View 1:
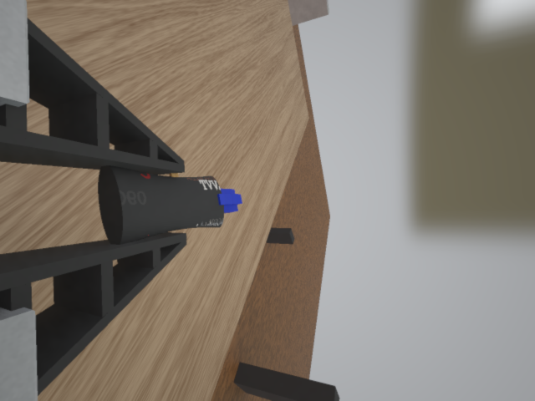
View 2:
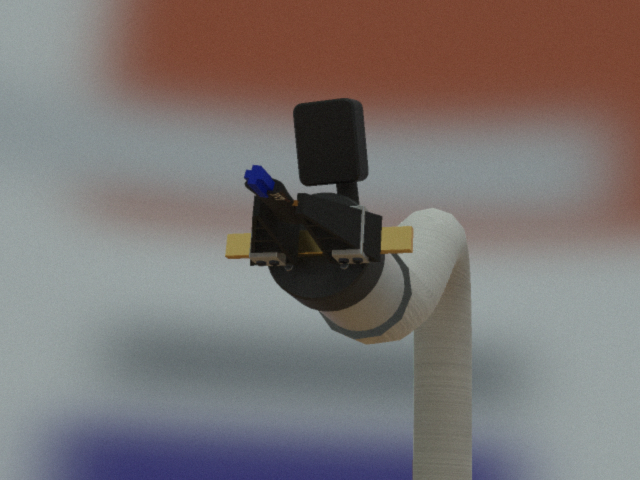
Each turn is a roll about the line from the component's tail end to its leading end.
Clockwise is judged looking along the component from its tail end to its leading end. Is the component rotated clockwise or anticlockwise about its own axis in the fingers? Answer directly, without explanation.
anticlockwise
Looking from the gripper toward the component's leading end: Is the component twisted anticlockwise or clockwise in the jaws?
anticlockwise
